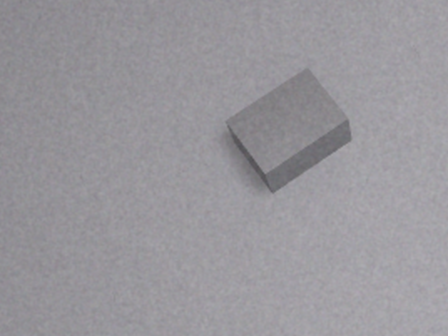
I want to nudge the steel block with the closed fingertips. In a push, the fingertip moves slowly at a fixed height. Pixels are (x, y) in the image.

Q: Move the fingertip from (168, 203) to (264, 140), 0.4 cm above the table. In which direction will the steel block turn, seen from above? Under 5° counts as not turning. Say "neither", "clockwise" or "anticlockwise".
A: clockwise
